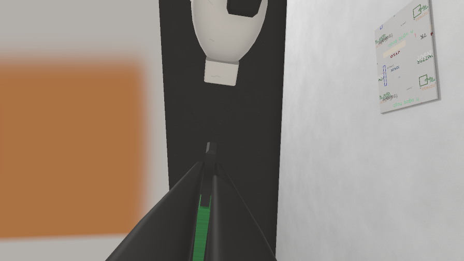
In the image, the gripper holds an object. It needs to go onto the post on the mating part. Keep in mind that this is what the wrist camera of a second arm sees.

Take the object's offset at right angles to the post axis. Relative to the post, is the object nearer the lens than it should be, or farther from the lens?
Farther
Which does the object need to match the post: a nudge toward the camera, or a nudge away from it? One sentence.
It needs a nudge toward the camera.
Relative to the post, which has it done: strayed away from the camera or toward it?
away
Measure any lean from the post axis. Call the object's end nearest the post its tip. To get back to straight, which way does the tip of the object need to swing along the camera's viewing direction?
Toward the camera
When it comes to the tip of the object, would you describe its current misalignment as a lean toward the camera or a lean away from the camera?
Away
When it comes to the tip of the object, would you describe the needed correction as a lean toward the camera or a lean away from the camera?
Toward
